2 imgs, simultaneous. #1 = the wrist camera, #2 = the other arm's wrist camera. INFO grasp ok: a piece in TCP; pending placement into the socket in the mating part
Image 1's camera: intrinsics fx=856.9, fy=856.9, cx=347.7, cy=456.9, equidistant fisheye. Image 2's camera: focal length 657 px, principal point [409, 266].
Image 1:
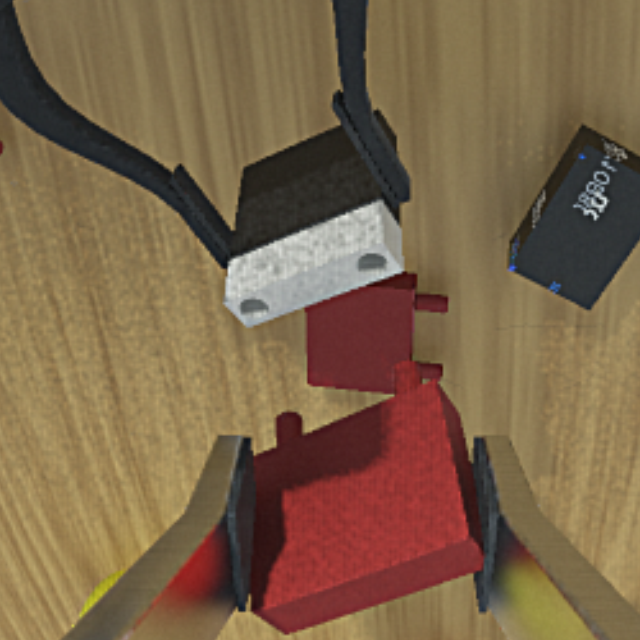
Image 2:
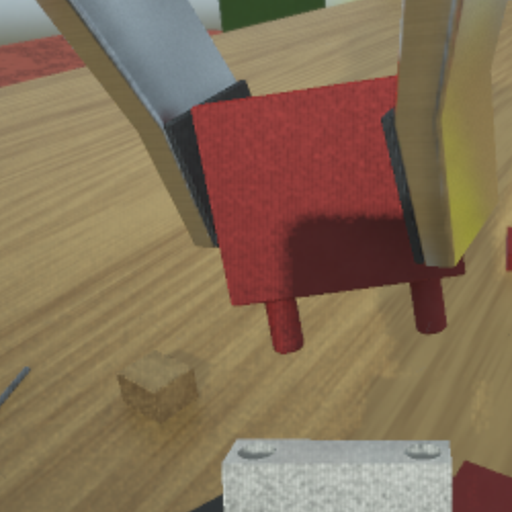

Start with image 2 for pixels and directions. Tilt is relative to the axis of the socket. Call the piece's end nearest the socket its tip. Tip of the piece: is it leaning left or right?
Right.

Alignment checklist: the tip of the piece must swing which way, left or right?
left

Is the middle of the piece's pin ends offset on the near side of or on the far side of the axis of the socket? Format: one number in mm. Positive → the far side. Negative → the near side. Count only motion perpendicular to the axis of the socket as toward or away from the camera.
17.5

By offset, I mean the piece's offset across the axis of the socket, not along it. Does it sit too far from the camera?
Yes.

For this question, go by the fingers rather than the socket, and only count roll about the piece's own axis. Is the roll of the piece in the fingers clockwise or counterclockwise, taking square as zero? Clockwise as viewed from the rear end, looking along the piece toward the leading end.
counterclockwise

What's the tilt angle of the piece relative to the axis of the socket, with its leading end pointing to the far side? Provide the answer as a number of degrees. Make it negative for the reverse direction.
2

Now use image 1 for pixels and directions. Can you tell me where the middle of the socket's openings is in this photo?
[311, 286]

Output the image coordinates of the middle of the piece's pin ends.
[345, 393]

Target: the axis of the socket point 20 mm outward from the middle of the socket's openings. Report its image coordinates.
[307, 369]

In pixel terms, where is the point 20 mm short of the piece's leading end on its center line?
[355, 474]

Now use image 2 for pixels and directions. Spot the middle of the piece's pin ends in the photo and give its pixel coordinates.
[360, 340]

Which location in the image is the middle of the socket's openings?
[339, 451]

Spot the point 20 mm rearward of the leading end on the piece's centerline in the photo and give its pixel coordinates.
[342, 231]

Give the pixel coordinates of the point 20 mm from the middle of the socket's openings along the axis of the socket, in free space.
[337, 327]

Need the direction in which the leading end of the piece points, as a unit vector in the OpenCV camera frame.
[0.14, 0.97, 0.20]

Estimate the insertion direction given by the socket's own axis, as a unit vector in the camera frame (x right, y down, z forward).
[0.00, 0.99, 0.16]

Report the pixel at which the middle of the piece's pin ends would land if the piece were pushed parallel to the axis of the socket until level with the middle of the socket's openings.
[361, 409]

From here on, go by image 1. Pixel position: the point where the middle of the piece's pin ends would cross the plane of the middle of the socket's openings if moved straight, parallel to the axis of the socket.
[346, 342]

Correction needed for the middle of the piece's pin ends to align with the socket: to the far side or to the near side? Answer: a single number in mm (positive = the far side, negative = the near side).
-16.3
